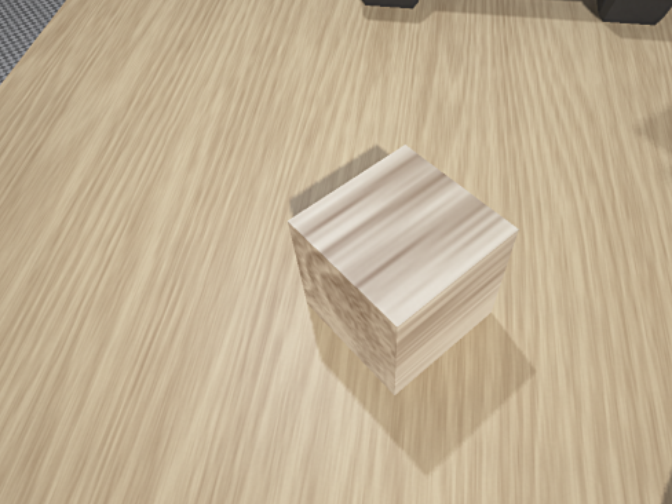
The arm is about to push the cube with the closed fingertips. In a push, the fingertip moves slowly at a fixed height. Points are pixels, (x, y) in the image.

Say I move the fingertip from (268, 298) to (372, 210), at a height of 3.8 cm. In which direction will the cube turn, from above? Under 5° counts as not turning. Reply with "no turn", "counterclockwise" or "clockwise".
clockwise
